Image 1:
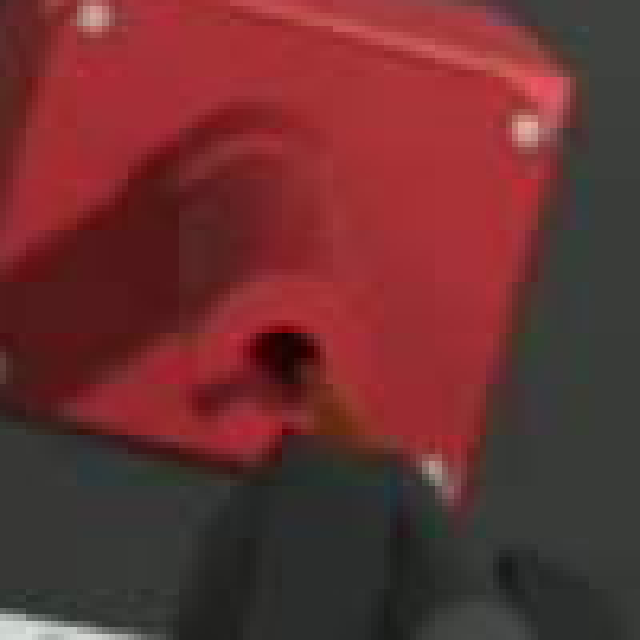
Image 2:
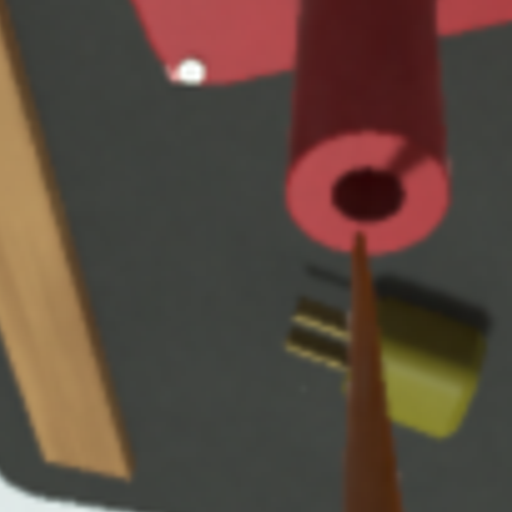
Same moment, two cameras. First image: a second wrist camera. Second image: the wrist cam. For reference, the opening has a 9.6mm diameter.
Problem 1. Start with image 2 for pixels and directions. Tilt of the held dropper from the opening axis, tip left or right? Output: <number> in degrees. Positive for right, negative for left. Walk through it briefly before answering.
Tip at (359, 235)
30 mm back along its center line: (369, 452)
If it were straight, that would be at (358, 426)
The difference has a component of 11.2 px right
At about 9.16 px/mm, that's 11.2 / 9.16 = 1.2 mm
Its tail end leans asin(1.2 / 30) = 2° that way, so its tip points left
Answer: -2
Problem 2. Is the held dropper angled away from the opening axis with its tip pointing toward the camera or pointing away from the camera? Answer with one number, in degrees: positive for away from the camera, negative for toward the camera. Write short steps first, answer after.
If it were straight, the held dropper would be seen about 43° from end-on
It's seen about 52° from end-on
Its tail end leans 52 - 43 = 9° away from the camera, so its tip points toward the camera
Answer: -9
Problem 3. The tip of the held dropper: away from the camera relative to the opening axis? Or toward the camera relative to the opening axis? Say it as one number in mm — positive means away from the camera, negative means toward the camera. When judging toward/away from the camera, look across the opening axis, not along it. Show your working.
Image 2: tip at (359, 235), opening at (368, 195)
Image 1: tip at (306, 368), opening at (281, 369)
Let g be the gap along the axis, d the offset away from image 2's camera, and s the offset to the right in image 2
s ≈ -1.1 mm
In image 2 it looks 5.0 mm out along the axis: 0.66 g + 0.75 d = 5.0
In image 1 it looks 0.4 mm out along the axis: 0.39 g - 0.7 d - 0.6 s = 0.4
Solving: g = 4.4 mm, d = 2.8 mm
Answer: 2.8
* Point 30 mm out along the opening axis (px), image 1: (302, 501)
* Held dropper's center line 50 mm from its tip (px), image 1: (385, 519)
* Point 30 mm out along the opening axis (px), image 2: (368, 378)
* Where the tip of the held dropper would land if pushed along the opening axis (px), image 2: (359, 211)
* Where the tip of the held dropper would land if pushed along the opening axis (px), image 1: (303, 352)
